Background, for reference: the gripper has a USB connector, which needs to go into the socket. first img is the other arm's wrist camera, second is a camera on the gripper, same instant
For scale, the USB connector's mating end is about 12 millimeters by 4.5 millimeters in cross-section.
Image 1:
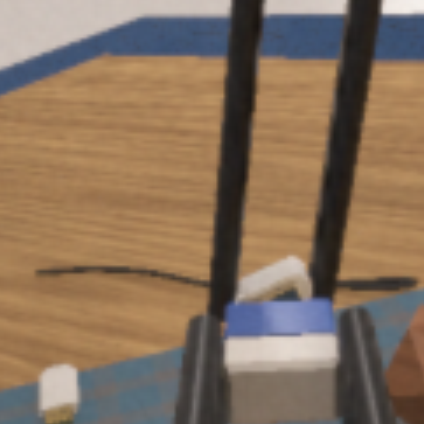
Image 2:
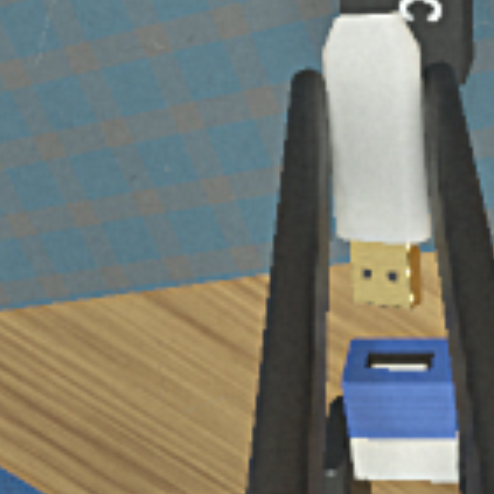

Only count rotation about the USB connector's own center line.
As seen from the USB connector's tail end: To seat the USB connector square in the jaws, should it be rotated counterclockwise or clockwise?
Counterclockwise
